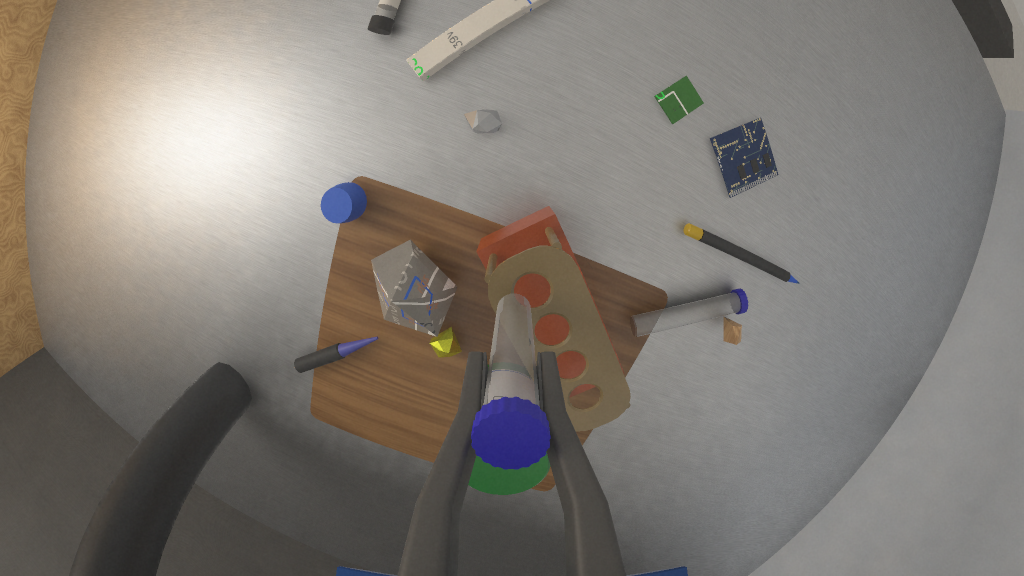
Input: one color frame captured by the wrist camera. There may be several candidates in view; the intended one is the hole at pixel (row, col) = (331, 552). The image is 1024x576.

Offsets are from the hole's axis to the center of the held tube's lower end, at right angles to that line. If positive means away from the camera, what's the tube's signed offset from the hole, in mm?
-19 mm
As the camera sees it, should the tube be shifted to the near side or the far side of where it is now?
the far side
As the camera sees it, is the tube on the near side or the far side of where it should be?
the near side
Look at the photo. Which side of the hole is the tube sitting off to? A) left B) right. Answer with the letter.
A
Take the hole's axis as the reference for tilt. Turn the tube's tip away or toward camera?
toward
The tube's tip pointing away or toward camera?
away
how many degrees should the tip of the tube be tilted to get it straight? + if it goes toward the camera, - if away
+2°
